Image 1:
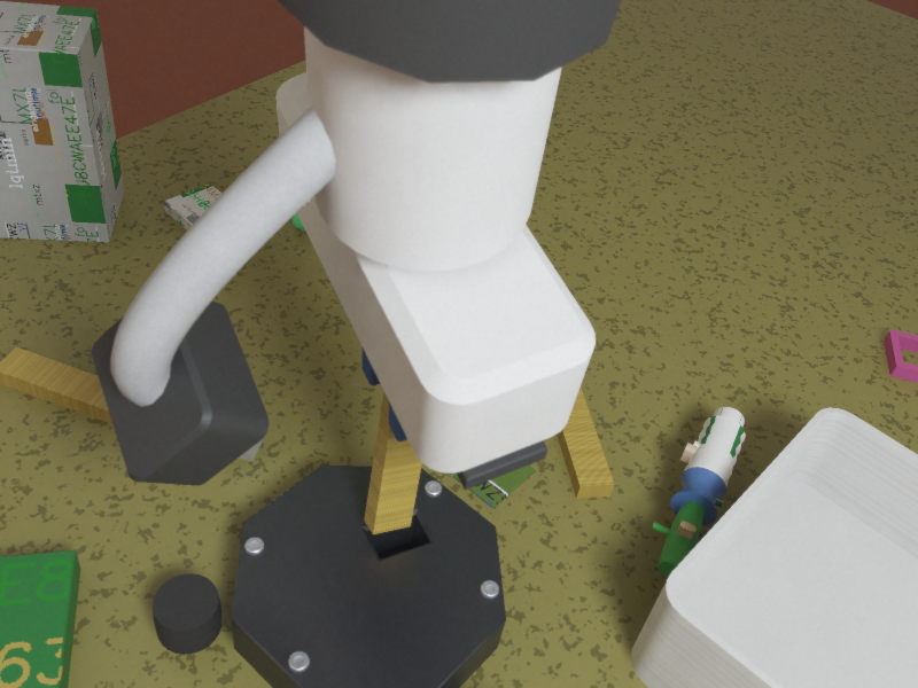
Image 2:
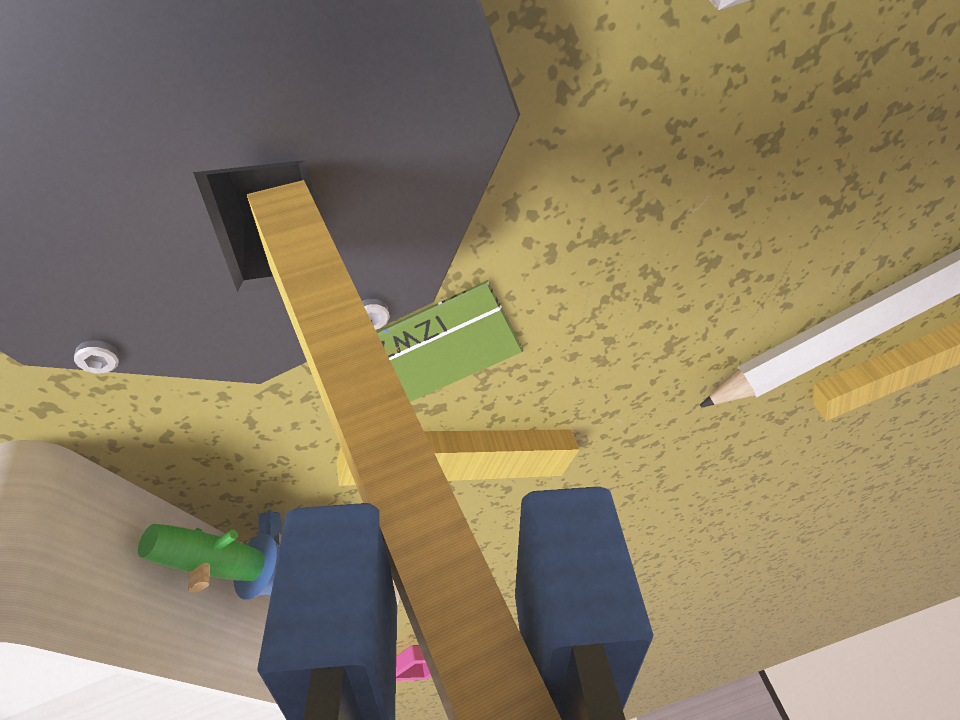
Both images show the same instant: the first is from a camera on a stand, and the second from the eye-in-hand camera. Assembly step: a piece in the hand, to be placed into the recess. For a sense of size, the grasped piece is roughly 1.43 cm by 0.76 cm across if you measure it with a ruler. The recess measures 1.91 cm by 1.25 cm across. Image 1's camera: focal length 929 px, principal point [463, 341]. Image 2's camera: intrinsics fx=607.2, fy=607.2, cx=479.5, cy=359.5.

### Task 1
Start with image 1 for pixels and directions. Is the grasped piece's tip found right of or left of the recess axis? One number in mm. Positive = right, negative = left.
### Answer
-4.4
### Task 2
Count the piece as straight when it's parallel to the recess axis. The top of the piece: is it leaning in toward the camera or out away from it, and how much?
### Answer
Out away from the camera, 15.2 degrees
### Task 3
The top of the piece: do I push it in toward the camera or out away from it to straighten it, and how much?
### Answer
In toward the camera, 15.2 degrees
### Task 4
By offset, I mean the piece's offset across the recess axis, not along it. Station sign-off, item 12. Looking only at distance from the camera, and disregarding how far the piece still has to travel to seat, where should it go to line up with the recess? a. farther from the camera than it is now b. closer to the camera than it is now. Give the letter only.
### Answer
b
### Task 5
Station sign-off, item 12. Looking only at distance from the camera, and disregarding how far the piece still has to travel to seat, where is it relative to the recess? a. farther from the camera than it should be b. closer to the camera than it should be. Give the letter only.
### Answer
a
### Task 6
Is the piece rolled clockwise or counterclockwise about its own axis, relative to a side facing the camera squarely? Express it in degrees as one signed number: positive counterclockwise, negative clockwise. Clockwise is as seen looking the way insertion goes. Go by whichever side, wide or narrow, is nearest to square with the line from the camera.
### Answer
31.0
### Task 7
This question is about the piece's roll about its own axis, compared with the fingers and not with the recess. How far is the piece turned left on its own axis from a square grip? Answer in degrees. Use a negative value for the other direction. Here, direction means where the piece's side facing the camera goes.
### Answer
3.2
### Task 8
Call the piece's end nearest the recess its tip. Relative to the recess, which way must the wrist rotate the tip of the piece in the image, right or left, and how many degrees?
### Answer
Right, 2.0 degrees
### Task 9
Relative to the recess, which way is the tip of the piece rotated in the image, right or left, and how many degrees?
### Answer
Left, 2.0 degrees
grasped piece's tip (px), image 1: [387, 523]
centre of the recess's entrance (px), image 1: [398, 534]
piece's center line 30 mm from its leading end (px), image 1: [399, 453]
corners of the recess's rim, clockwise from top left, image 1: [366, 528], [416, 512], [430, 539], [380, 557]
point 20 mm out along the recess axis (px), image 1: [403, 499]
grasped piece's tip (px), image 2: [286, 226]
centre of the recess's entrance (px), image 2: [269, 231]
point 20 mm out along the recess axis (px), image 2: [272, 322]
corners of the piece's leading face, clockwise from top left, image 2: [246, 194], [303, 180], [319, 253], [270, 267]
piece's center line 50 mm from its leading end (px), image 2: [424, 547]
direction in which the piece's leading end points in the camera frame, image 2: [-0.44, -0.77, 0.47]
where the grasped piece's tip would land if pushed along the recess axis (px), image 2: [285, 209]
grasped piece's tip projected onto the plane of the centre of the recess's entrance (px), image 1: [386, 530]
